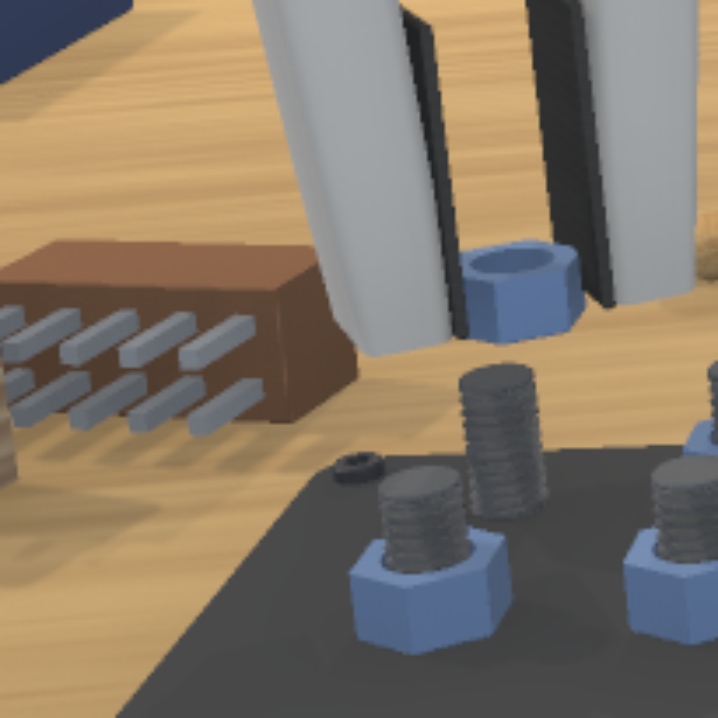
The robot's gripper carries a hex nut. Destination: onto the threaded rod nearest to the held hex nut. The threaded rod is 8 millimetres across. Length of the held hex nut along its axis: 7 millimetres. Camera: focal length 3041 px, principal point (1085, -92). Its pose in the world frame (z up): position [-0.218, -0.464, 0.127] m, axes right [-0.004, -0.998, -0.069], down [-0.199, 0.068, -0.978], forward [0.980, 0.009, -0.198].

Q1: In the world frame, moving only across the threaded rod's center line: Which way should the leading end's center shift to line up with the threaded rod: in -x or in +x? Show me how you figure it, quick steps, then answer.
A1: Move right ≈ -2.8 mm, along [0.21, -0.98, 0.00]
Move away from the camera ≈ -7.7 mm, along [0.98, 0.21, 0.00]
x: -2.8 × 0.21 + -7.7 × 0.98 = -8.1 mm
Answer: -x

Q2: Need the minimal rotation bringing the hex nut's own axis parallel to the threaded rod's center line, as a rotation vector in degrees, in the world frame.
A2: [-1, -1, 0]

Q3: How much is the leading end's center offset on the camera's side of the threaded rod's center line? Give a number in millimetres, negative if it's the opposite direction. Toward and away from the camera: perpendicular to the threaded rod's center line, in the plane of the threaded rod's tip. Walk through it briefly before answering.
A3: Leading end at (518, 323), threaded rod at (495, 375)
Gap along the axis ≈ 2.7 mm
Pushed straight on, it lands at (520, 347)
Its miss has a component of 24.2 px away from the camera
Scale that way ≈ 3.15 px/mm
Offset = 24.2 / 3.15 = 7.7 mm
Answer: -7.7

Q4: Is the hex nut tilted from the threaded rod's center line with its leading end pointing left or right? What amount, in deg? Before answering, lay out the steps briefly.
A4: Leading end at (518, 323)
10 mm back along its center line: (510, 230)
If it were straight, that would be at (507, 231)
The difference has a component of 2.2 px right
At about 9.86 px/mm, that's 2.2 / 9.86 = 0.2 mm
Its top leans asin(0.2 / 10) = 1° that way, so its leading end points left
Answer: Left, 1°

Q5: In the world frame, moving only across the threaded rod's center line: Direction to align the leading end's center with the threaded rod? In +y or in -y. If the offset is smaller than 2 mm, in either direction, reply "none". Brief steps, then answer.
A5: Move right ≈ -2.8 mm, along [0.21, -0.98, 0.00]
Move away from the camera ≈ -7.7 mm, along [0.98, 0.21, 0.00]
y: -2.8 × -0.98 + -7.7 × 0.21 = 1.1 mm
Answer: none

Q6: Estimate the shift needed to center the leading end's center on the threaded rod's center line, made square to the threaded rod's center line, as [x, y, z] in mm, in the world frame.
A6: [-8.1, 1.1, 0.0]

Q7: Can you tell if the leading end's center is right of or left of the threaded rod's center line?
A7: Right

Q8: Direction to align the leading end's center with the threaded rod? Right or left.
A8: Left

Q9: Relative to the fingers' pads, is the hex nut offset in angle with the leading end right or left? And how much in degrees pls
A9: Left, 1°

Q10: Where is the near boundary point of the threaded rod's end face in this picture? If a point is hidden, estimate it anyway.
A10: (497, 388)

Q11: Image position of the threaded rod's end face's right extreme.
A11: (533, 370)

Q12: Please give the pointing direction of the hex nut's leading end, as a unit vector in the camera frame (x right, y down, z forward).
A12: [0.05, 0.98, 0.19]

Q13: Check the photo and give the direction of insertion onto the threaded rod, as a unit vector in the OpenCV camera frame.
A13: [0.07, 0.98, 0.20]

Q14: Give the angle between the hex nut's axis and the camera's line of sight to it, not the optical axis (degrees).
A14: 72°

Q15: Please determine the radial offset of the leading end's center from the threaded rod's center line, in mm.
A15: 8.2 mm
